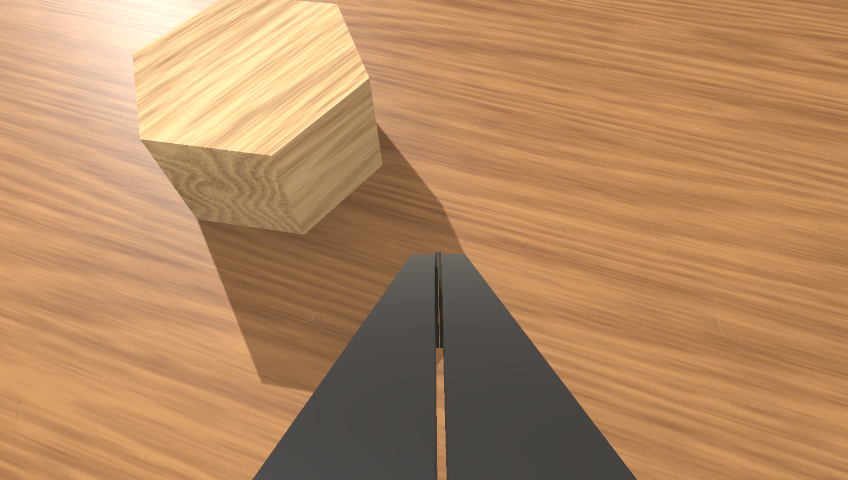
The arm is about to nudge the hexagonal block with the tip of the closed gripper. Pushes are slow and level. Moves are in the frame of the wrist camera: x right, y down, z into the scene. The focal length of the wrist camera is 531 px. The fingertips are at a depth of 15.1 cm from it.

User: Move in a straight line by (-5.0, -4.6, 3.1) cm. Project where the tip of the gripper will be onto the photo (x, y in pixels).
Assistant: (288, 129)

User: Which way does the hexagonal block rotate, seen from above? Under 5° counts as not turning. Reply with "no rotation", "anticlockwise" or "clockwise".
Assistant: no rotation

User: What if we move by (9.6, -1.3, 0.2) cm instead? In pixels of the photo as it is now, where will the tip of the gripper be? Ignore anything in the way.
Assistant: (772, 224)

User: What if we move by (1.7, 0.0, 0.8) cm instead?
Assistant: (493, 269)

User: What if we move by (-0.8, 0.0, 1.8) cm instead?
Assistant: (411, 268)

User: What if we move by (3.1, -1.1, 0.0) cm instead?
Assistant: (548, 232)

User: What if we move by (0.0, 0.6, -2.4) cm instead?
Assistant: (440, 303)

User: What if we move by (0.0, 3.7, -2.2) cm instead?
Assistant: (440, 430)

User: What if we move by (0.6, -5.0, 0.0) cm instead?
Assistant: (460, 96)
